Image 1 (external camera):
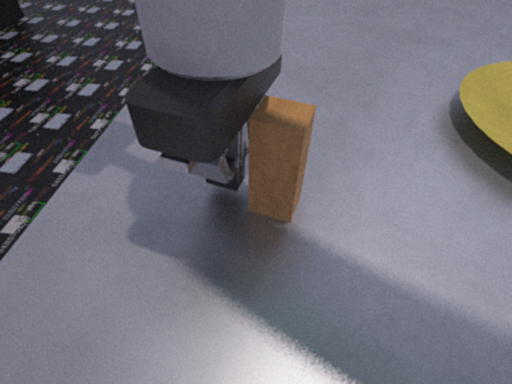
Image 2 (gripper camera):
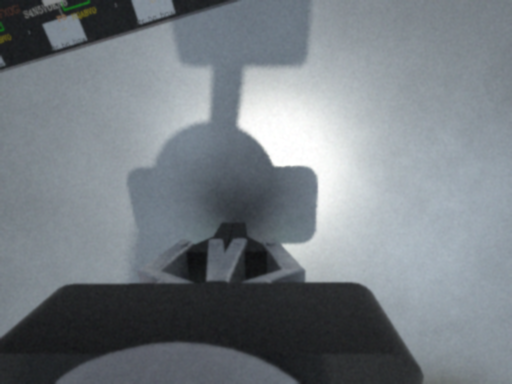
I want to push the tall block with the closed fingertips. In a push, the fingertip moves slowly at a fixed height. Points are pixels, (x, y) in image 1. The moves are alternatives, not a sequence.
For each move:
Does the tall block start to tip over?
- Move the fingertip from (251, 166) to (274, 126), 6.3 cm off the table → Yes.
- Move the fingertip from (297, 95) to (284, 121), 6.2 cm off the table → Yes.
